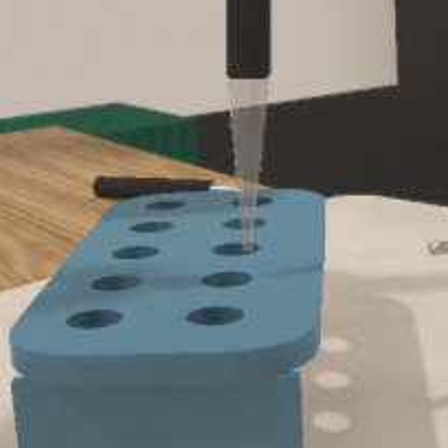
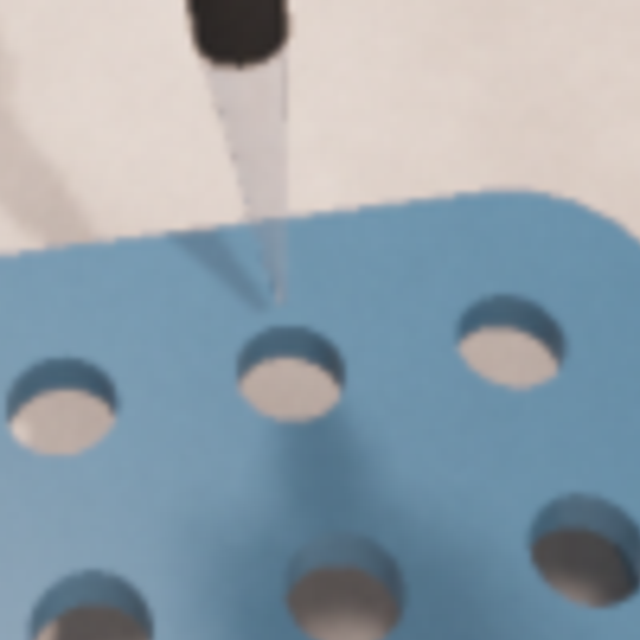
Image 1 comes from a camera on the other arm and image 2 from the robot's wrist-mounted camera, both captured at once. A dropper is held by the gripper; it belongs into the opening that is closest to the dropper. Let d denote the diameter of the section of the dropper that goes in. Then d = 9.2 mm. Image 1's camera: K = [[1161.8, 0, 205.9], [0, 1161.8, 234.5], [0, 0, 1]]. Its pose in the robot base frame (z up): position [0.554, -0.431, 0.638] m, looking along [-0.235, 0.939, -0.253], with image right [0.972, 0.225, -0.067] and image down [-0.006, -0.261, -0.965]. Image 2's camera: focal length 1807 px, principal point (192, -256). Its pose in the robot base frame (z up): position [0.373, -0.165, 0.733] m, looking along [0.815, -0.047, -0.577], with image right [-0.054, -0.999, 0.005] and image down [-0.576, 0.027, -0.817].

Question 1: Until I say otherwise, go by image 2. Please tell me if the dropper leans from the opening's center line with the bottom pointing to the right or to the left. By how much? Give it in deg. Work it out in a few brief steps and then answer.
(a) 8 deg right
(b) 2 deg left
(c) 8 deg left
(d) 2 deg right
Bottom at (281, 297)
30 mm back along its center line: (251, 102)
If it were straight, that would be at (291, 108)
The difference has a component of 39.7 px to the left
At about 9.83 px/mm, that's 39.7 / 9.83 = 4.0 mm
Its top leans asin(4.0 / 30) = 8° that way, so its bottom points to the right
So: a
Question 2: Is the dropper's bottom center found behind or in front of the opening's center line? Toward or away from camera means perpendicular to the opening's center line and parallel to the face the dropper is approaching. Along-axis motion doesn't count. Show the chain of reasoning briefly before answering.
Image 2: bottom at (281, 297), opening at (290, 371)
Image 1: bottom at (247, 251), opening at (226, 279)
Let g be the gap along the axis, d the offset away from image 2's camera, and s the offset to the right in image 2
s ≈ -1.5 mm
In image 2 it looks 7.7 mm out along the axis: 0.58 g + 0.81 d = 7.7
In image 1 it looks 6.0 mm out along the axis: 0.96 g - 0.11 d - 0.27 s = 6.0
Solving: g = 6.4 mm, d = 4.9 mm
So: Behind
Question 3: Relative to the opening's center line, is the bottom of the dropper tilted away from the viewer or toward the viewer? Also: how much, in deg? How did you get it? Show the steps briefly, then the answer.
If it were straight, the dropper would be seen about 38° from end-on
It's seen about 40° from end-on
Its top leans 40 - 38 = 2° away from the viewer, so its bottom points toward the viewer
So: 2 deg toward
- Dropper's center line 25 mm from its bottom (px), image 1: (248, 140)
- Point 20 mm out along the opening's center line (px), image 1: (221, 194)
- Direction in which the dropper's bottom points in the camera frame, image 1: [0.00, 0.99, 0.14]
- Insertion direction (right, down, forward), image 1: [0.07, 0.97, 0.25]
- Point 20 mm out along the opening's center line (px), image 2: (297, 253)
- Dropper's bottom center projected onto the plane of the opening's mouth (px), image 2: (279, 333)
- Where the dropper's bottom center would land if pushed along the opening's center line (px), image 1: (249, 278)
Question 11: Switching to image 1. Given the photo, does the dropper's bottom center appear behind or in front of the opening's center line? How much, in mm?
0.3 mm in front
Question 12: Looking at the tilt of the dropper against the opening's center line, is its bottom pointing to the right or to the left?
Left
